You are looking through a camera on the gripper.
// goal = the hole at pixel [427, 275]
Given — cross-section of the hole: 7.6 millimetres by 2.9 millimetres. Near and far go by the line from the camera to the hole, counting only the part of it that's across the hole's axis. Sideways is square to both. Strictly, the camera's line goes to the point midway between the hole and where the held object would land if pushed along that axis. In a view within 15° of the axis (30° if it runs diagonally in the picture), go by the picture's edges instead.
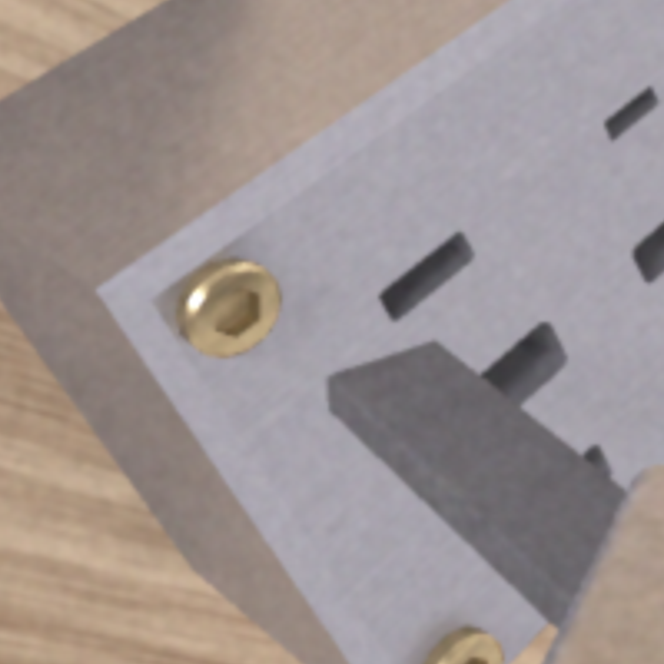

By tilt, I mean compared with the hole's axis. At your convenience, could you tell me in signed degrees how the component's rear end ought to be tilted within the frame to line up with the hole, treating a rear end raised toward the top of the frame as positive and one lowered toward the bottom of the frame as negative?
+5.2°
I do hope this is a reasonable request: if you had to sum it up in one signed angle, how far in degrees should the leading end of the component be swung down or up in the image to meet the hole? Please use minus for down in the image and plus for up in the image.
-5.2°
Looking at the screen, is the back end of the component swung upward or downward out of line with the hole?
downward
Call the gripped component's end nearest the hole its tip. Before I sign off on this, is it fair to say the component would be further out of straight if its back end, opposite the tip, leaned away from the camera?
No
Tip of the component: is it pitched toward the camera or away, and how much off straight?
Away, 3.6°
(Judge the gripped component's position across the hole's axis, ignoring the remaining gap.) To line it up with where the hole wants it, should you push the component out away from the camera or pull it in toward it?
Push out
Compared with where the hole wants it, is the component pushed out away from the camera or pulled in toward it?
Pulled in
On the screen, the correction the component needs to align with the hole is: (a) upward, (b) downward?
(a) upward
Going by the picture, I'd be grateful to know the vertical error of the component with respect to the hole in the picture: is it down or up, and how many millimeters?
Down, 7 mm
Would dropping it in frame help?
No
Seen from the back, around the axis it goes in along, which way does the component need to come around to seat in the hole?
Counterclockwise
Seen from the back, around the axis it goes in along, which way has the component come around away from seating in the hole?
Clockwise
